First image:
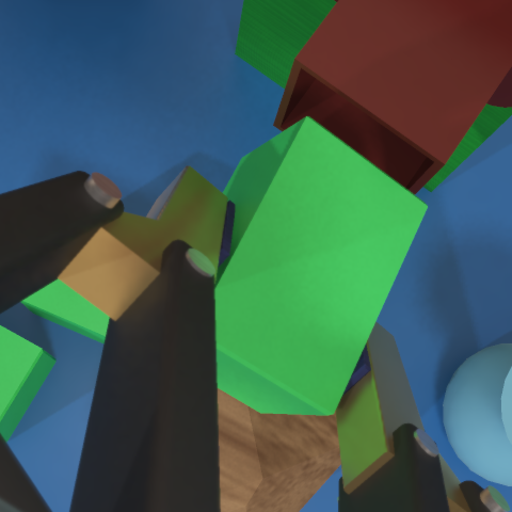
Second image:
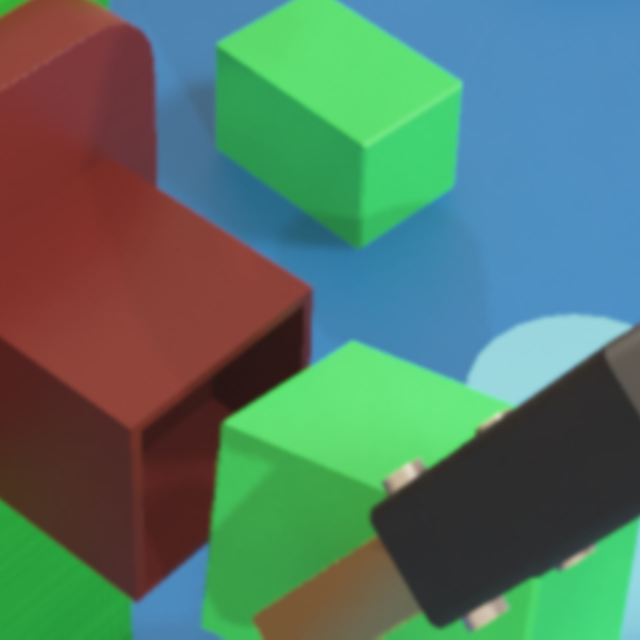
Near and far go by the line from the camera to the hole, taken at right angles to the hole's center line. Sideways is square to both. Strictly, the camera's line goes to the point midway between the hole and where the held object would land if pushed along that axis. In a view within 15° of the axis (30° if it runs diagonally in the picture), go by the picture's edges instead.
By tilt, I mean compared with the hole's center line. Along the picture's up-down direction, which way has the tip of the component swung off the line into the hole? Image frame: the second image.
Downward
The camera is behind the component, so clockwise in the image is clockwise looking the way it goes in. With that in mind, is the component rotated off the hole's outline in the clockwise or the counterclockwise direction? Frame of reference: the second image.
It's rotated off in the clockwise direction.
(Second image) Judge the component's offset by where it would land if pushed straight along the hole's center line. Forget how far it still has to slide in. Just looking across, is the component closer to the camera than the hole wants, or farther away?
farther away
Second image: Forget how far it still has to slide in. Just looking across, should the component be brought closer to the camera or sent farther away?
closer
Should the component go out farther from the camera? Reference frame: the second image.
No
